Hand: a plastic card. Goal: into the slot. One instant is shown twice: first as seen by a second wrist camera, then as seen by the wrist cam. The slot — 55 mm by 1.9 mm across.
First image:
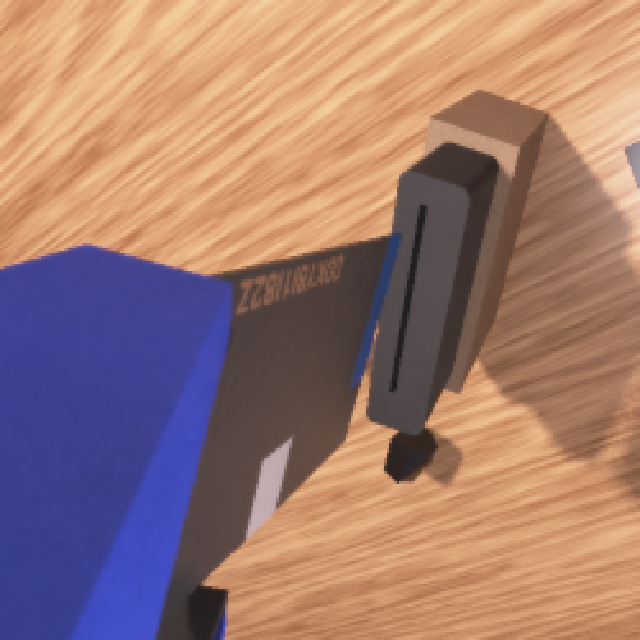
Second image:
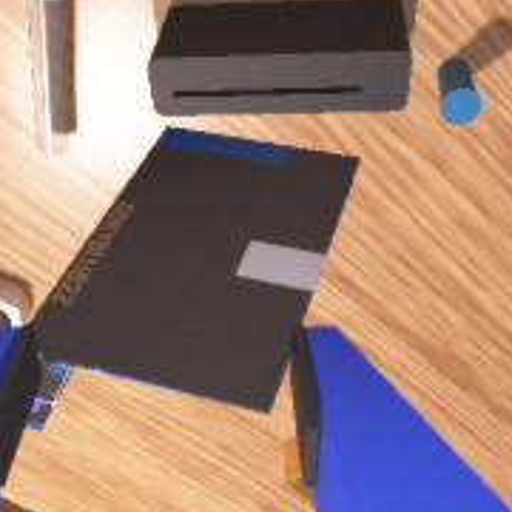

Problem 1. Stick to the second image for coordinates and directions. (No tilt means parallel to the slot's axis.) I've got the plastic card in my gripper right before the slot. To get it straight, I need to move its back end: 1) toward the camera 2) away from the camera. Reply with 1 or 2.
1
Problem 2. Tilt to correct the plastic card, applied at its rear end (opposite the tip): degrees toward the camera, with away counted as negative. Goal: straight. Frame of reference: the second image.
3.0°
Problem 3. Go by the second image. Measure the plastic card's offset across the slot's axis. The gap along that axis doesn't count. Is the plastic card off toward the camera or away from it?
away
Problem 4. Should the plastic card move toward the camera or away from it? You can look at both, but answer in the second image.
toward
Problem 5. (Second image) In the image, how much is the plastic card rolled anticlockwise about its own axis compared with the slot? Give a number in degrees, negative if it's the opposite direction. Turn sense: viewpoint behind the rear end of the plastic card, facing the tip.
-4.0
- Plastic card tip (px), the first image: (370,344)
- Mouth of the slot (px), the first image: (406,307)
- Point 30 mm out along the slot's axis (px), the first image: (368,356)
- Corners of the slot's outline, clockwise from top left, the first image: (419,206), (426,208), (395,391), (389,389)
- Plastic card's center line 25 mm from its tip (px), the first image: (331,371)
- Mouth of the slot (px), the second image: (266,92)
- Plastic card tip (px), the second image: (261,141)
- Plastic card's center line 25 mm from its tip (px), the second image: (232,196)
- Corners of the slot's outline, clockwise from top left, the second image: (174,91), (361,86), (360,92), (175,97)
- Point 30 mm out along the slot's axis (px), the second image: (259,147)
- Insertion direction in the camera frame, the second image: [0.10, -0.72, 0.69]
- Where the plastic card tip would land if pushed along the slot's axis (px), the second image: (267,97)
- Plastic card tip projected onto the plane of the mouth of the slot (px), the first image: (400,306)
